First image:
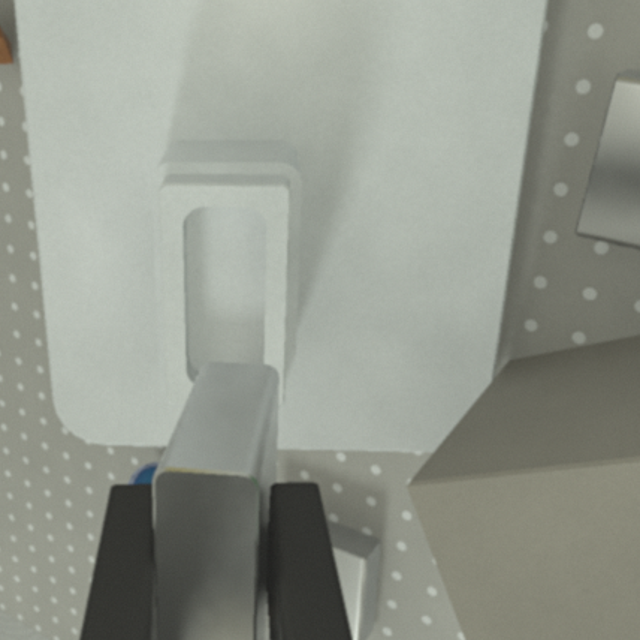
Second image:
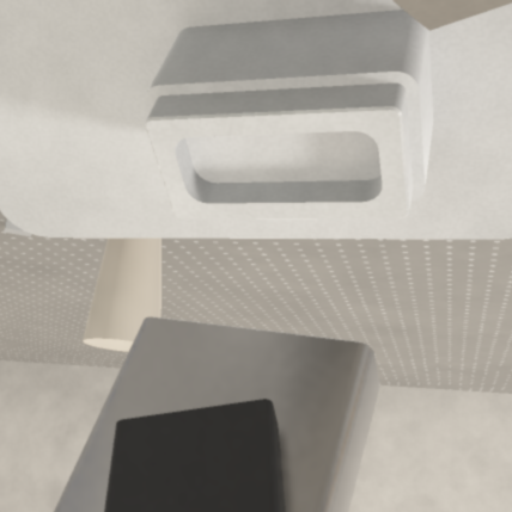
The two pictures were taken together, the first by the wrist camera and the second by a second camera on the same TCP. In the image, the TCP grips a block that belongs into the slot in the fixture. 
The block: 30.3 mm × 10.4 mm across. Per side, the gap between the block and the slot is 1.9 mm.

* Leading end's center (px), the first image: (238, 469)
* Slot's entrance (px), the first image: (224, 302)
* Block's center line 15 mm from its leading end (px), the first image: (224, 527)
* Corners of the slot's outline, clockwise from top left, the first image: (182, 206), (267, 207), (263, 389), (186, 387)
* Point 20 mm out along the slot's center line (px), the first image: (218, 350)
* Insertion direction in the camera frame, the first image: [0.05, -0.41, 0.91]
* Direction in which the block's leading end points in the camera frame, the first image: [0.13, -0.32, 0.94]
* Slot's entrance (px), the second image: (276, 169)
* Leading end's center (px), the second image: (258, 352)
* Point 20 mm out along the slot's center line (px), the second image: (250, 251)
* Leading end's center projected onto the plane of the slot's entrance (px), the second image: (314, 150)
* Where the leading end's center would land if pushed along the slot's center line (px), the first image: (245, 338)
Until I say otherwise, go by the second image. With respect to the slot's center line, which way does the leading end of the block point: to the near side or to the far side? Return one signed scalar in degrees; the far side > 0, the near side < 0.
-6.4
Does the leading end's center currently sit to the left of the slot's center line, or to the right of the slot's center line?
Right
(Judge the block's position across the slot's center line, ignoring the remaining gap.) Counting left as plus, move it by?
5.0 mm
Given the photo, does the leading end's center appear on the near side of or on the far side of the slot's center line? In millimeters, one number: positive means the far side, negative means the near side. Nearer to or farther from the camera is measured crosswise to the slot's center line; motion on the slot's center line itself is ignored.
-6.0
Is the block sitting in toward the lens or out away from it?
in
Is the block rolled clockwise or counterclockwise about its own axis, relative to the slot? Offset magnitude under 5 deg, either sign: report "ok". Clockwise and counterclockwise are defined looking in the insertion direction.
ok
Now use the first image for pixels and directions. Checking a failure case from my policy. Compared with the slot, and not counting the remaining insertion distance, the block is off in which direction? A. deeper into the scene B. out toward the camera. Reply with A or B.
A
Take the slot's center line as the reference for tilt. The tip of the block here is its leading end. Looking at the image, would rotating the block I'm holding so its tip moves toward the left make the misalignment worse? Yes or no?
No
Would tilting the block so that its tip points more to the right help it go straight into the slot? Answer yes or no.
no
